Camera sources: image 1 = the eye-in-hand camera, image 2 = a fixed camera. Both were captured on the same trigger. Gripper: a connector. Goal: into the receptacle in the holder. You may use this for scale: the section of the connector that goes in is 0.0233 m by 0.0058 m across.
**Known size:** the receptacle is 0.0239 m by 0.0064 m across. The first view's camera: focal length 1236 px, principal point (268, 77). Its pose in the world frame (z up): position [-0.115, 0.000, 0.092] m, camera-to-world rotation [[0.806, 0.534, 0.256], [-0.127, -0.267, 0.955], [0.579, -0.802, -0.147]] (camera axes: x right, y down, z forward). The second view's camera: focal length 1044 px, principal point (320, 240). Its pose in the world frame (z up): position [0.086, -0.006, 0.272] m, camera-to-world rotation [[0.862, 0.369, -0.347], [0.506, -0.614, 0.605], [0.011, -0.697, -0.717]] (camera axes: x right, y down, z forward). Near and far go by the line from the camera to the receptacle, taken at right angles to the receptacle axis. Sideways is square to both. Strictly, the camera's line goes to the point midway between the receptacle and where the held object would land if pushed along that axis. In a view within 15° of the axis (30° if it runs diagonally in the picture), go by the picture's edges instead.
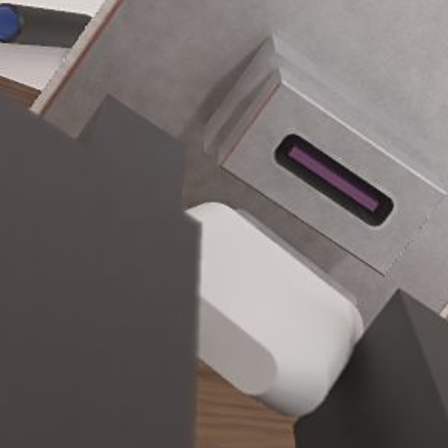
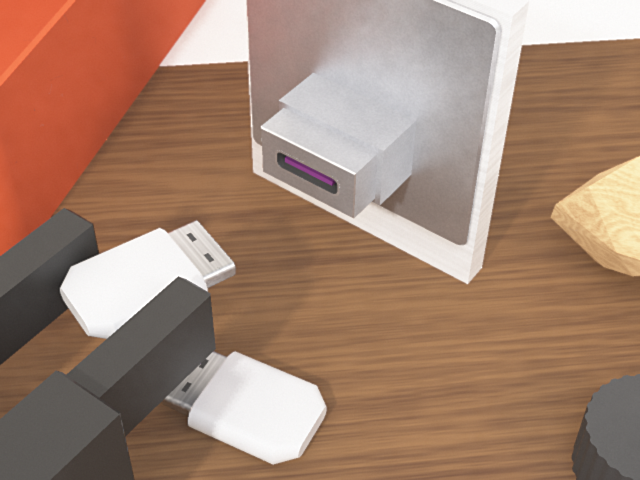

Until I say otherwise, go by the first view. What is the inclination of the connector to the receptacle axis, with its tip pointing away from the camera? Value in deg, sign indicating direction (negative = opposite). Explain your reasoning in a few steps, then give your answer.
Tip at (287, 267)
30 mm back along its center line: (240, 304)
If it were straight, that would be at (301, 353)
The difference has a component of 56.3 px toward the camera
At about 7.45 px/mm, that's 56.3 / 7.45 = 7.6 mm
Its back end leans asin(7.6 / 30) = 15° that way, so its tip points away from the camera
Final answer: 15
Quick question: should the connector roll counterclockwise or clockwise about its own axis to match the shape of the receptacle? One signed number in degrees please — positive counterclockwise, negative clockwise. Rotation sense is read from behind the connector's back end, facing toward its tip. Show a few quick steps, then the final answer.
Across its tip, its midline runs from (226, 219) to (350, 316)
Matched to the receptacle, that would run from (226, 219) to (350, 316)
So it's rolled about 0°
Final answer: 0
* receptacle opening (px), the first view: (334, 180)
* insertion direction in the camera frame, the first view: [-0.04, -0.21, 0.98]
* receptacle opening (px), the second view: (306, 173)
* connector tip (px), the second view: (215, 247)
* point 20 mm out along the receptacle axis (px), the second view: (267, 208)
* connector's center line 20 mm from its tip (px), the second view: (157, 273)
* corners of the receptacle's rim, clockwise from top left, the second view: (276, 150), (337, 181), (337, 196), (277, 165)
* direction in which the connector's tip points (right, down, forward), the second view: [0.82, -0.39, 0.42]
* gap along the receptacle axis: 36.5 mm
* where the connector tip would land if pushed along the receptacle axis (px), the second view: (289, 182)
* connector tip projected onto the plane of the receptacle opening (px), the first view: (276, 193)
